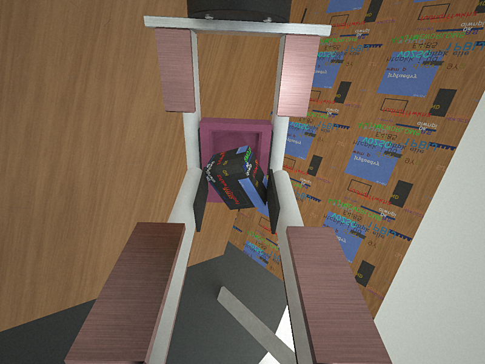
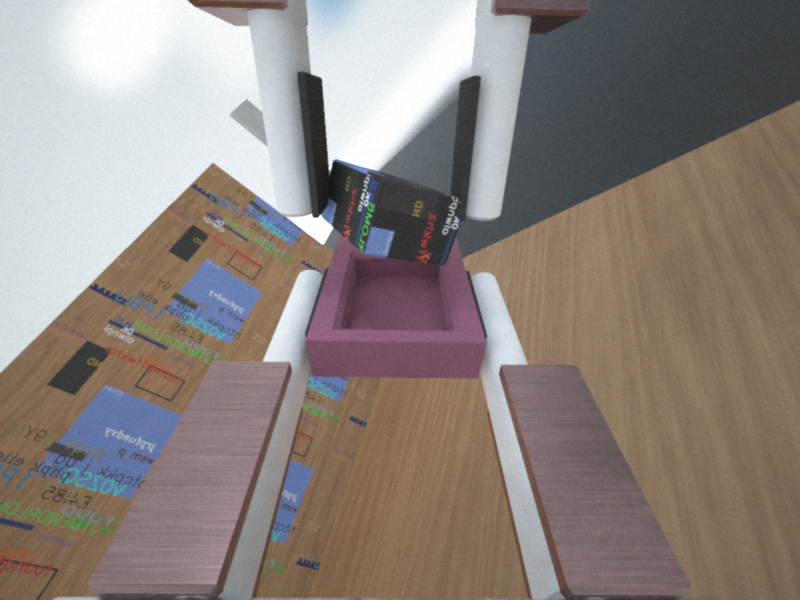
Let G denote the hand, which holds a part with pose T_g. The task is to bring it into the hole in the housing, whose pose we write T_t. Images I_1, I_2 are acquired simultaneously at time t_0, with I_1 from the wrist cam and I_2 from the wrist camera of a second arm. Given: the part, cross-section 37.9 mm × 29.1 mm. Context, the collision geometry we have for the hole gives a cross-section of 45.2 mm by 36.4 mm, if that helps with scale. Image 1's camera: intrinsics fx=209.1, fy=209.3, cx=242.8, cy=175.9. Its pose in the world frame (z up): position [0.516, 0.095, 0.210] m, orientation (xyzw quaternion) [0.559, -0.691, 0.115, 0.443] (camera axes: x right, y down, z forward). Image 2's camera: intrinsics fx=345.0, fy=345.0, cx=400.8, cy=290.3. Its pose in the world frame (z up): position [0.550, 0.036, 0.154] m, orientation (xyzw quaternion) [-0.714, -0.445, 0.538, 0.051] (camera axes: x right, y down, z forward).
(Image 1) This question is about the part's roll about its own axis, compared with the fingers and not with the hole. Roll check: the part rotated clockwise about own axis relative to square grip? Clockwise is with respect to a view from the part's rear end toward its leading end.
no
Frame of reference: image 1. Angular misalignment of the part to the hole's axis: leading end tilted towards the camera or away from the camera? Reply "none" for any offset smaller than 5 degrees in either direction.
towards
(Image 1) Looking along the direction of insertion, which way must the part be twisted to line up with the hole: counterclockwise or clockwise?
clockwise
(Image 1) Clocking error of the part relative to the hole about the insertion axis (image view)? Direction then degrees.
CCW 28 deg
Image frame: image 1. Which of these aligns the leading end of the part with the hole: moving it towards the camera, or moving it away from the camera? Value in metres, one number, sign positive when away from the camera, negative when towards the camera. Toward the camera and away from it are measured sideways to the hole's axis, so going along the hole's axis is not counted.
0.0010
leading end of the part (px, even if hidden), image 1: x=242, y=170
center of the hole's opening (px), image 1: x=234, y=160
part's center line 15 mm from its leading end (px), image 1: x=236, y=184
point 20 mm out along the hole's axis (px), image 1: x=233, y=172
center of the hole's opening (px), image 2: x=397, y=285
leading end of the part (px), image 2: x=379, y=241
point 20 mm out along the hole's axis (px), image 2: x=398, y=235
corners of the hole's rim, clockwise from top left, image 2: x=354, y=254, x=441, y=255, x=454, y=326, x=339, y=325
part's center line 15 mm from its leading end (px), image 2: x=391, y=196
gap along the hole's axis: 0.0184 m
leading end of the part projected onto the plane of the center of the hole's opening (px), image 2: x=380, y=286
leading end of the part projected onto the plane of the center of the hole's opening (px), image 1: x=242, y=159
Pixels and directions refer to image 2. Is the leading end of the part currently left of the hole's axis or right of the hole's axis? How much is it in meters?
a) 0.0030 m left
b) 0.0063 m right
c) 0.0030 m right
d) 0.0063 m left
d
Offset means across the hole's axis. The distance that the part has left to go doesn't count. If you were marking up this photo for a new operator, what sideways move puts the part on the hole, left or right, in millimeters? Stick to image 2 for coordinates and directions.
Right, 6.3 mm
